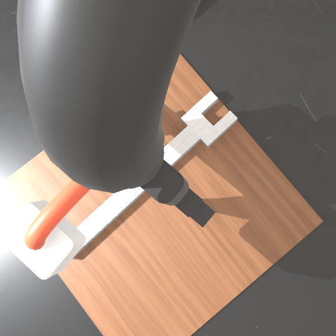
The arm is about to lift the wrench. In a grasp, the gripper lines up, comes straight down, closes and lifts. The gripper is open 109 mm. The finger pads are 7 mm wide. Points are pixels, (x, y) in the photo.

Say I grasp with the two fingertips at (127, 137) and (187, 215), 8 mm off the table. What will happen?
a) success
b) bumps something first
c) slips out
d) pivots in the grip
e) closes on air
a
